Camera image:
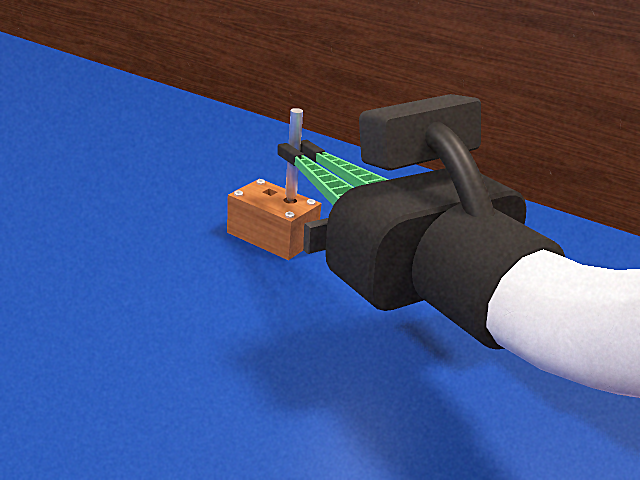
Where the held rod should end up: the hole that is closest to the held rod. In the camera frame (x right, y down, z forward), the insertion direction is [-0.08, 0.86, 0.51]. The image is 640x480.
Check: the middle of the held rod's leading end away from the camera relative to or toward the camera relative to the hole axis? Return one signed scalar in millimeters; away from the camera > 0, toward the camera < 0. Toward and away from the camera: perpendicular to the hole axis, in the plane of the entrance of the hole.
0
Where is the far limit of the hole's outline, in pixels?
(290, 197)
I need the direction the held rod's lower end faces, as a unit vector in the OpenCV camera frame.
[-0.08, 0.86, 0.51]
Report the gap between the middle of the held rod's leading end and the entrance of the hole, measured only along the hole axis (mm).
0 mm
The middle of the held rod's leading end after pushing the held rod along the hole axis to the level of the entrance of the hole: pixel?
(290, 200)
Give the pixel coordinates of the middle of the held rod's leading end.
(290, 200)
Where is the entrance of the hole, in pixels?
(290, 200)
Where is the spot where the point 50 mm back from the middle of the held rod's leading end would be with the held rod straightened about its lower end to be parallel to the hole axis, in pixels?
(295, 136)
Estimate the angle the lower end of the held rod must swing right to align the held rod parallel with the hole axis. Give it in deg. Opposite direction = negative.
0
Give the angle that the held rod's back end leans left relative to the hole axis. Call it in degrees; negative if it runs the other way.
0
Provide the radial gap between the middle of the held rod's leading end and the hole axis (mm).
0 mm
